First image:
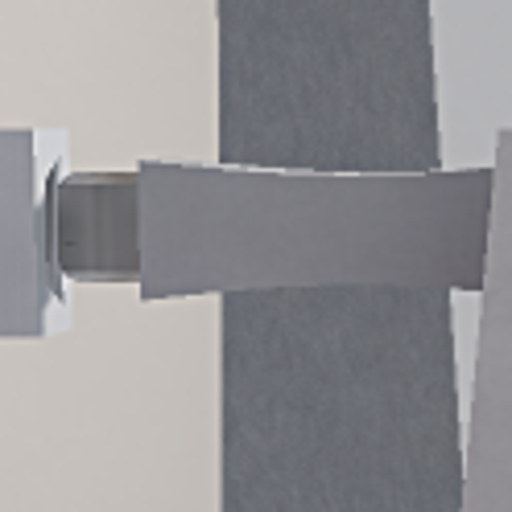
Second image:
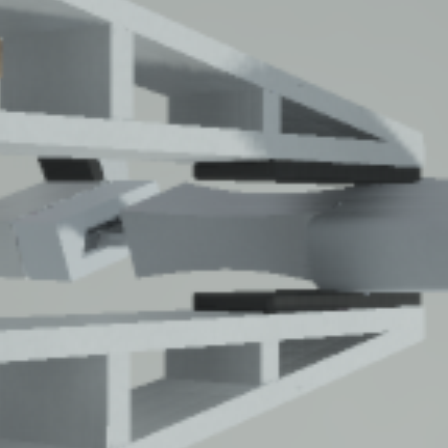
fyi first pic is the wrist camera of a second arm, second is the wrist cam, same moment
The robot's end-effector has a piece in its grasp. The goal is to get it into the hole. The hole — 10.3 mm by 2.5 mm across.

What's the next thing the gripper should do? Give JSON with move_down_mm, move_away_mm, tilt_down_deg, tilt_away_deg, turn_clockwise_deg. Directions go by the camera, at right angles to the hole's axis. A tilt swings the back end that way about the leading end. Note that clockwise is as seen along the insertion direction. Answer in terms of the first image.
{"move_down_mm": 0.3, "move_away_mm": 0.1, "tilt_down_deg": 0, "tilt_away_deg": 0, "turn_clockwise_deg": 0}
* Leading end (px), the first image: (61, 227)
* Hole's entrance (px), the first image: (53, 231)
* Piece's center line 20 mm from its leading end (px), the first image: (324, 227)
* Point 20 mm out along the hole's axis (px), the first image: (316, 231)
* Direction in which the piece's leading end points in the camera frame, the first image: [-0.90, 0.01, 0.44]
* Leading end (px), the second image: (120, 228)
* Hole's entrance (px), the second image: (115, 229)
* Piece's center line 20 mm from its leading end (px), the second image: (233, 231)
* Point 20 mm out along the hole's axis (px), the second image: (228, 232)
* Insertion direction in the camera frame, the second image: [-0.73, 0.02, 0.68]
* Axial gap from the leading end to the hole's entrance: 1 mm
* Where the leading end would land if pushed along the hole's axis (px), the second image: (117, 228)
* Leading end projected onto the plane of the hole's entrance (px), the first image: (53, 227)
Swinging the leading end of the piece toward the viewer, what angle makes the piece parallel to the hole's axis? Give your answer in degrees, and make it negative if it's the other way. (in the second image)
0
